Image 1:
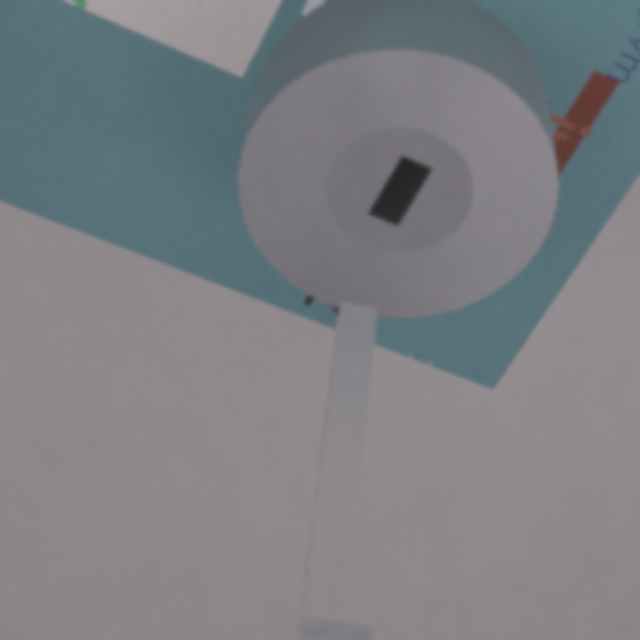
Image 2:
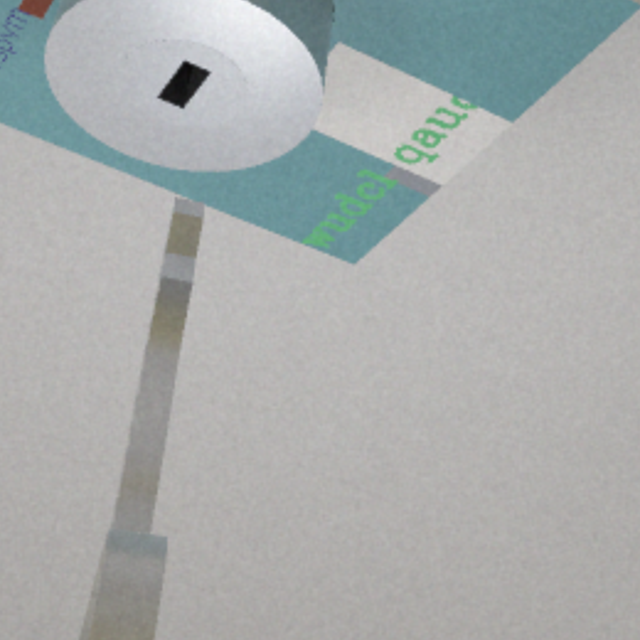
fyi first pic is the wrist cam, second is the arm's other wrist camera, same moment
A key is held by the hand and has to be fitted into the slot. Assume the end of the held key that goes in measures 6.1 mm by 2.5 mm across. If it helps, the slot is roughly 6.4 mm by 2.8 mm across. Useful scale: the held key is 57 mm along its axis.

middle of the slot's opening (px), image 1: [400, 191]
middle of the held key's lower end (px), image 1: [356, 314]
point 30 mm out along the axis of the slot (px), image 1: [390, 443]
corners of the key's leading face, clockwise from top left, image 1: [340, 302], [375, 307], [370, 325], [337, 320]
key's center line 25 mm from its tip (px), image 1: [323, 596]
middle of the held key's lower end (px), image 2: [188, 207]
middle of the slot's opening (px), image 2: [183, 84]
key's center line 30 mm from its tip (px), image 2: [128, 543]
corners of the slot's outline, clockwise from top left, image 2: [184, 59], [212, 71], [183, 108], [156, 97]
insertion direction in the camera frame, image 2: [0.09, -0.74, 0.67]
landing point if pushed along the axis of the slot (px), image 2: [214, 79]
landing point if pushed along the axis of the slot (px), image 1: [364, 203]

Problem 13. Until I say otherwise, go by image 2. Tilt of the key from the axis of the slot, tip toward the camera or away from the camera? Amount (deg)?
away, 5°

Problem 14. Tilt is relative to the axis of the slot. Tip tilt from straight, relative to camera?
5° away from the camera.

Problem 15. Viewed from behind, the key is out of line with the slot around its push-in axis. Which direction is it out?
Counterclockwise

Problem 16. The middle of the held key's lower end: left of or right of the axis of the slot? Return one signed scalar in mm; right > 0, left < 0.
2.7

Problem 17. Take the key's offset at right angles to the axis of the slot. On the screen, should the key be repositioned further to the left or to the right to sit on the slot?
It should be repositioned further to the left.

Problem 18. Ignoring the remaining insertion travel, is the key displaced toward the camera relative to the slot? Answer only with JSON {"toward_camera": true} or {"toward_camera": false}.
{"toward_camera": true}

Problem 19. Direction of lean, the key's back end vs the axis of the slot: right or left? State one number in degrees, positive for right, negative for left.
1

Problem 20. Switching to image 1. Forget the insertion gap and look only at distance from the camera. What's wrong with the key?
Too far from the camera.
